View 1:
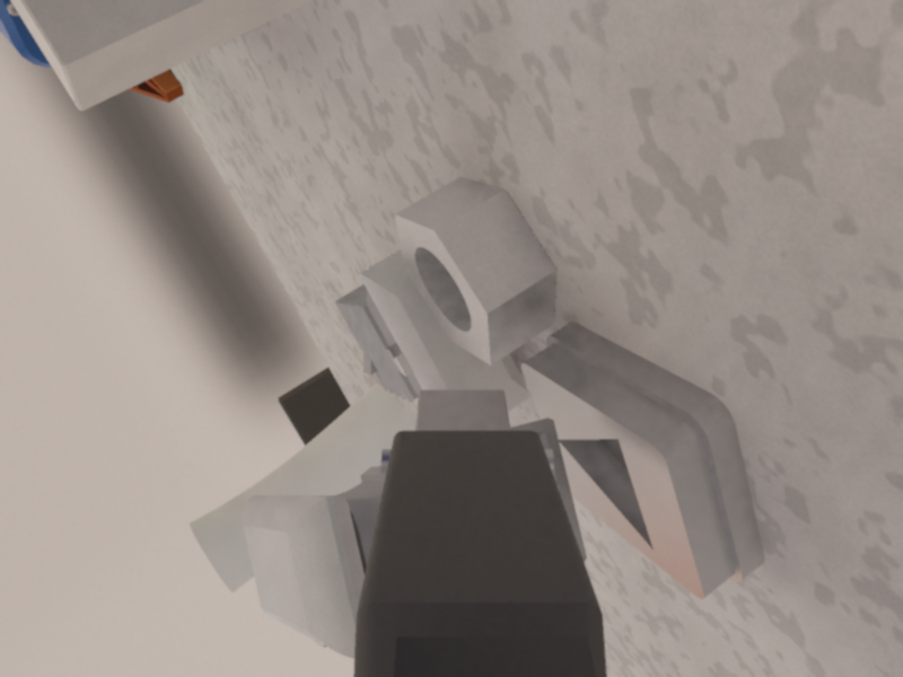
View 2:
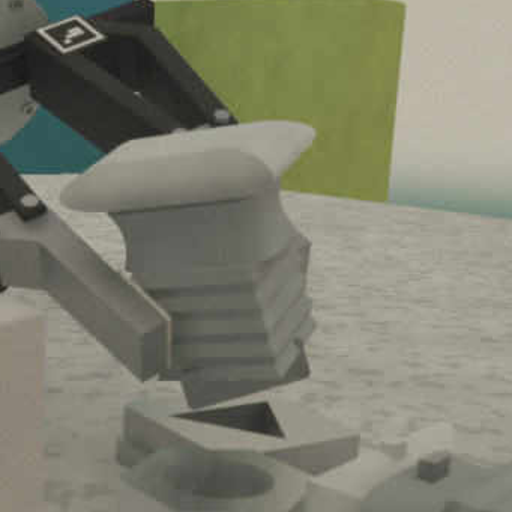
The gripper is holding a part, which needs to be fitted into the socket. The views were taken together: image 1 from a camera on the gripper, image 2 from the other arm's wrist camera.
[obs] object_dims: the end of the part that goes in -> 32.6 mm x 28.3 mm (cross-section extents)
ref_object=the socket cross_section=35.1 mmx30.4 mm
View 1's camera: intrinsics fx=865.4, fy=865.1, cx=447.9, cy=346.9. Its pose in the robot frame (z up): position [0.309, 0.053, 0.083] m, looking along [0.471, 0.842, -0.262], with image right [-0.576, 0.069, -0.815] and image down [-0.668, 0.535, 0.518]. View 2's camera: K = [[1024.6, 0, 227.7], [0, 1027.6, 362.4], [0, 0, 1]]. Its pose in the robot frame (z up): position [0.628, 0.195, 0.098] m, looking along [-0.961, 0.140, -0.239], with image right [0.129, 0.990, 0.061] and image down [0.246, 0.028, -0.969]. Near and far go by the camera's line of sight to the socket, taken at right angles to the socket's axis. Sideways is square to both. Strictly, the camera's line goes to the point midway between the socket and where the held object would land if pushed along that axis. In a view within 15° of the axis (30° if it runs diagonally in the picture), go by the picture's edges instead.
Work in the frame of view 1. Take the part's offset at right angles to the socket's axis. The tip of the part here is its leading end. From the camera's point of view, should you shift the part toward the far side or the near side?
The near side

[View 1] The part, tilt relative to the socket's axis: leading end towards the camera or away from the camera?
Away

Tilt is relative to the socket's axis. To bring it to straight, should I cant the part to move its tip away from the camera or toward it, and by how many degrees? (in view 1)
Tip toward the camera, 16°

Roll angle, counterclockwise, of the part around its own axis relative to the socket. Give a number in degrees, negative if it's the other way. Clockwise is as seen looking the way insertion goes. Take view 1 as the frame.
29

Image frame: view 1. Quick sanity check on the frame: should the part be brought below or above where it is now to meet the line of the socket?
Below

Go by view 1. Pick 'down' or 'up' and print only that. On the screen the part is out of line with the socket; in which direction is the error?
up

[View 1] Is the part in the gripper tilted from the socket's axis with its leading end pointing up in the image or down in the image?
Down
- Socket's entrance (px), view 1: (608, 476)
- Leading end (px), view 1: (549, 488)
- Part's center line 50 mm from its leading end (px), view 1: (346, 550)
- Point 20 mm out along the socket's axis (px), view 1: (539, 526)
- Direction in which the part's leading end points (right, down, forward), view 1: [0.88, -0.18, 0.44]
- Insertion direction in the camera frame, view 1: [0.81, -0.52, 0.26]
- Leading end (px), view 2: (246, 379)
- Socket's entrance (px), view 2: (239, 417)
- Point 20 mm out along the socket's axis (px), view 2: (244, 346)
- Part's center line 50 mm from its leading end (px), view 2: (196, 203)
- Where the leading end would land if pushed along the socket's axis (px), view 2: (243, 424)
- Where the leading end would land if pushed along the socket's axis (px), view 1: (591, 458)

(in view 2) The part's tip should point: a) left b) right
a

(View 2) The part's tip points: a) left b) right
b
